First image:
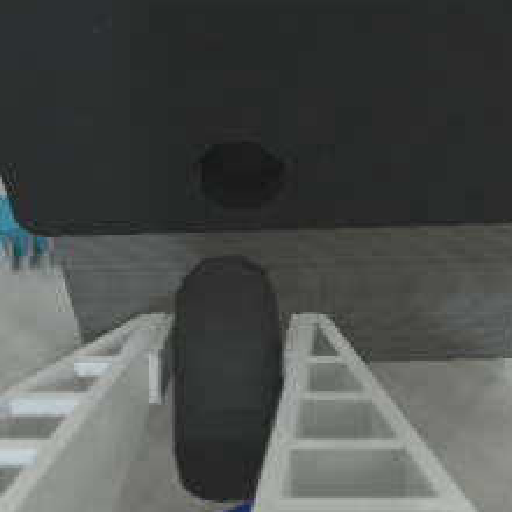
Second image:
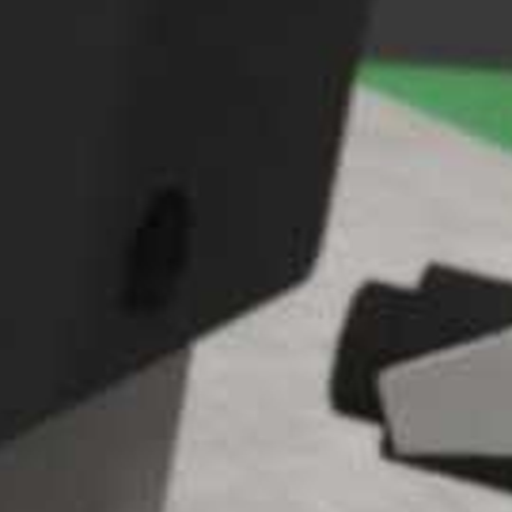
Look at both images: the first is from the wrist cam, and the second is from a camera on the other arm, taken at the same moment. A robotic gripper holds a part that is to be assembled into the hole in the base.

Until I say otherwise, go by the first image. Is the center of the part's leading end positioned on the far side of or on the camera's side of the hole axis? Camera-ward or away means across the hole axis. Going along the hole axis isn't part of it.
Far side

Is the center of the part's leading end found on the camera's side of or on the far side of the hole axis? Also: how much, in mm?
2.9 mm to the far side

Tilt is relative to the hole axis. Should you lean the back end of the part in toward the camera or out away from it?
away

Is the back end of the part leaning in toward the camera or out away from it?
toward

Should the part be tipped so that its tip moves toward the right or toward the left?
Its tip should move toward the right.

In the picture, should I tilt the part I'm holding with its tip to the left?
No

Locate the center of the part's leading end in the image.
(226, 284)

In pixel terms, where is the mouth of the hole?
(240, 176)

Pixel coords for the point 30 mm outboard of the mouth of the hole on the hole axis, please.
(224, 295)

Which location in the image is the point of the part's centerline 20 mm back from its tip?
(230, 377)

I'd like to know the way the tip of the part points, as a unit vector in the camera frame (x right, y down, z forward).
[-0.14, -0.60, 0.78]

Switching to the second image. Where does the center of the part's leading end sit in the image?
(347, 344)

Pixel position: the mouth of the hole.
(157, 258)

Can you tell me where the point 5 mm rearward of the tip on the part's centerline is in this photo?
(391, 355)

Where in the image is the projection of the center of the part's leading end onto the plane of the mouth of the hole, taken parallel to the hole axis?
(151, 282)

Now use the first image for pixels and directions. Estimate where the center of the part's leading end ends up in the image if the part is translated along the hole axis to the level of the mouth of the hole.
(239, 187)
